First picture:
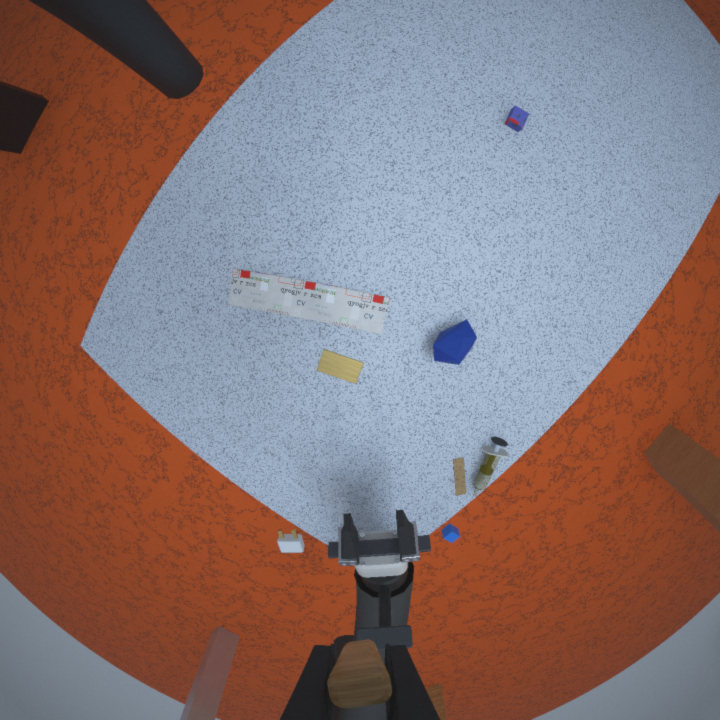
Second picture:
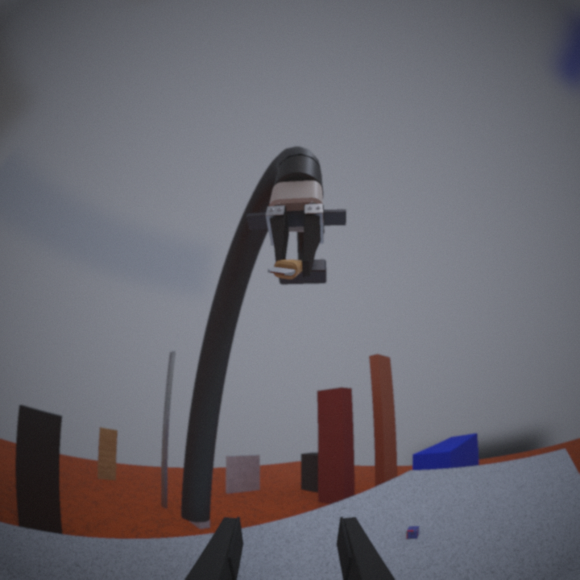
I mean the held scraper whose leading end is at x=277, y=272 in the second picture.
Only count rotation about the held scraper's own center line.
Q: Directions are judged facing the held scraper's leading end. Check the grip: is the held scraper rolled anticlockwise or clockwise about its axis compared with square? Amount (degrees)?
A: clockwise, 10°
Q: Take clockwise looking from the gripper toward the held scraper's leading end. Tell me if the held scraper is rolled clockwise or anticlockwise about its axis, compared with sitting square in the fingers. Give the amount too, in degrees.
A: anticlockwise, 10°
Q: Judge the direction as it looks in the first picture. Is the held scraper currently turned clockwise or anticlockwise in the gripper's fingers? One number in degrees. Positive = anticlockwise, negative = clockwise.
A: +10
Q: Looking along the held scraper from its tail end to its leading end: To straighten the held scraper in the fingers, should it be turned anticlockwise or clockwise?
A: clockwise
